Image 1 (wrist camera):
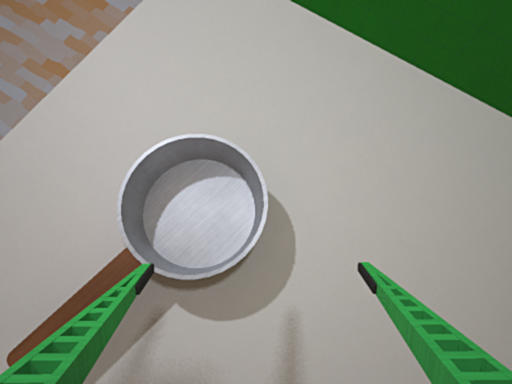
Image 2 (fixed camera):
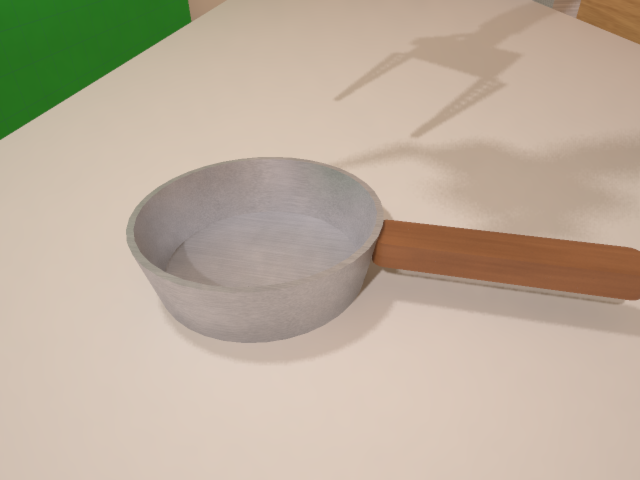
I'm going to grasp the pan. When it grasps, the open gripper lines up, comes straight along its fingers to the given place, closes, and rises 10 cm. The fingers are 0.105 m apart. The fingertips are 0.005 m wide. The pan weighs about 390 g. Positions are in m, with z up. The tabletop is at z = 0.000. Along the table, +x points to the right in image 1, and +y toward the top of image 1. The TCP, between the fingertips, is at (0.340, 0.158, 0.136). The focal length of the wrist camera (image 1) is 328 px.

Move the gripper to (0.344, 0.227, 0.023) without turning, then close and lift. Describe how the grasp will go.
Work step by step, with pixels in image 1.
Open fingertips: (203, 199) and (318, 198)
Their height above the table: 0.023 m
Way in: clear.
The fingers overlap it by 0.018 m from their tips.
Width at the pads: 0.006 m
Once gripped, the pads press on it about 10° from head-on.
Weight: about 390 g
Center of mass: (188, 216)
That's more twist than the pads can resist.
Answer: It swings in the fingers, since they grip too far from its center of mass.

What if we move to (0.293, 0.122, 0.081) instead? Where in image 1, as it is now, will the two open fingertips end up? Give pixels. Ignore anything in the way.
(102, 330) and (264, 329)

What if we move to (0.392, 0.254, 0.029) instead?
(255, 169) and (369, 168)

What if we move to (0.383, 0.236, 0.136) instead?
(240, 131) and (418, 130)

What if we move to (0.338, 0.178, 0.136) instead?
(155, 228) and (351, 227)

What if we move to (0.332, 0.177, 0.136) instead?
(143, 231) and (339, 230)

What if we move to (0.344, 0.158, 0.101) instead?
(179, 271) and (348, 271)

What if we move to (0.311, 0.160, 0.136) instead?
(100, 264) and (302, 263)

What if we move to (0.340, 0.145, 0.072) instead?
(180, 294) and (331, 293)
